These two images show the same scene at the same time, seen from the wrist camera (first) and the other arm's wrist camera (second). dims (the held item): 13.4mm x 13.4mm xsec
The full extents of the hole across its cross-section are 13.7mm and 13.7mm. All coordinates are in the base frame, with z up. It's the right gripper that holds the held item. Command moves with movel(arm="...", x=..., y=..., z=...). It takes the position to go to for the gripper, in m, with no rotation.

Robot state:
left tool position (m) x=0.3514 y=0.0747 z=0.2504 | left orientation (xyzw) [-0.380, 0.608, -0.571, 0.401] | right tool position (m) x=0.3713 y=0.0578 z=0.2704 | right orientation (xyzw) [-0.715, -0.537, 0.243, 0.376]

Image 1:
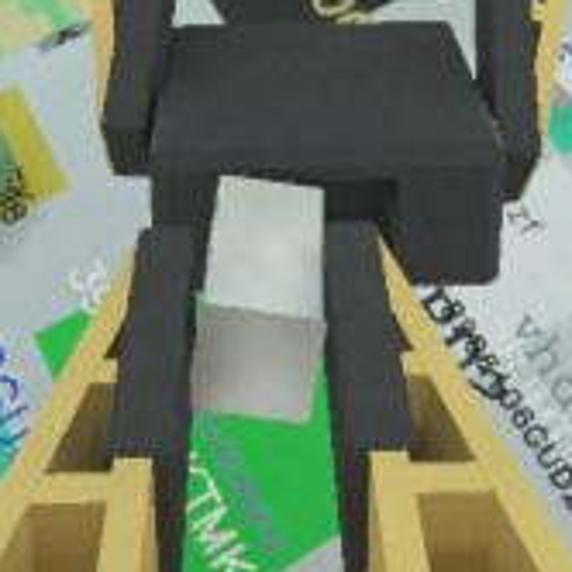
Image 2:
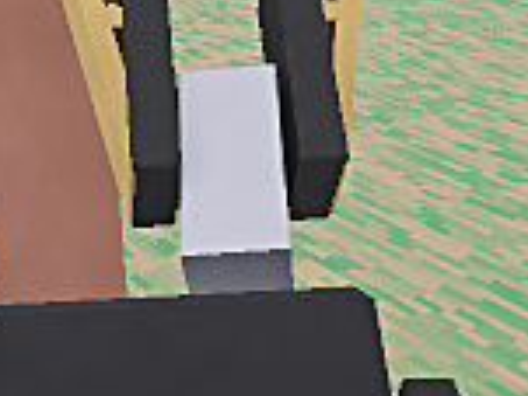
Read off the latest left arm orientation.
[-0.380, 0.608, -0.571, 0.401]
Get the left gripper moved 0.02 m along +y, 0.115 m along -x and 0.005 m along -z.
movel(arm="left", x=0.2364, y=0.0947, z=0.2454)
